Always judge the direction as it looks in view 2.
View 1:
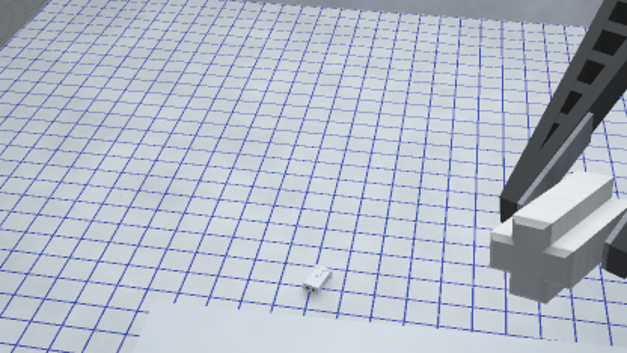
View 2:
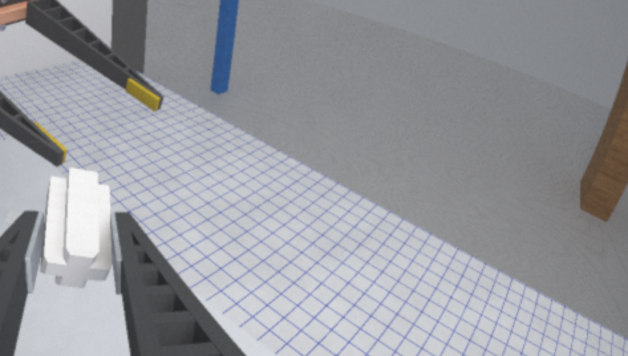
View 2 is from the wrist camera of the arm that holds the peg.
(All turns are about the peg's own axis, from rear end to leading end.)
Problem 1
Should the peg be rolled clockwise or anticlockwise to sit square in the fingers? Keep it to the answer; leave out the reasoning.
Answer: anticlockwise

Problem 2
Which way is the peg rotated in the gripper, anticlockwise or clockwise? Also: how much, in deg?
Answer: clockwise, 13 deg

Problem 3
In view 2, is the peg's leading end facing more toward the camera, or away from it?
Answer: away
